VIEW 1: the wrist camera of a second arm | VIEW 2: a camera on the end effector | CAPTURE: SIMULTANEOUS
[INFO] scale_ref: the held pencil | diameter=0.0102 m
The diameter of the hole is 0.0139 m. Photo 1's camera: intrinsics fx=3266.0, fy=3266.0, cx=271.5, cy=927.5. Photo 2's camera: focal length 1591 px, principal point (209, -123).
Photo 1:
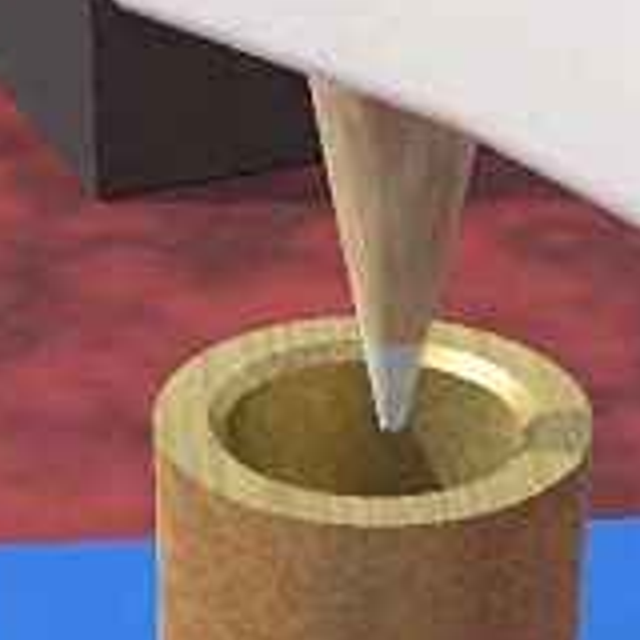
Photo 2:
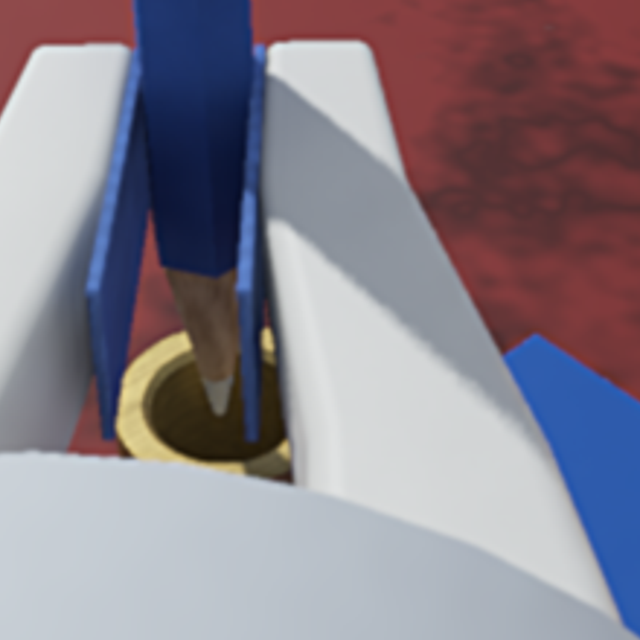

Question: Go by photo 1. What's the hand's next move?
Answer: It's lined up and straight, so push it straight in.
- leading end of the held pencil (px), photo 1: (392, 424)
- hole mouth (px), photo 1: (373, 415)
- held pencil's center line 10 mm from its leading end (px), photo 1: (397, 222)
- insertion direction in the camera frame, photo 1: [0.00, 0.80, 0.60]
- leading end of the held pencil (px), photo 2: (219, 410)
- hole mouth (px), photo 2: (225, 400)
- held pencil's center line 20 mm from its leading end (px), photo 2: (206, 230)
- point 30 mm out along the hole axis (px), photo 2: (207, 124)
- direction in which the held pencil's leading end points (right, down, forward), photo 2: [0.06, 0.90, 0.42]
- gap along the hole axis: 0 mm
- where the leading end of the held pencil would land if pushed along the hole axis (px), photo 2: (219, 411)
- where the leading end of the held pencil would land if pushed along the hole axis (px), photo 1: (392, 427)
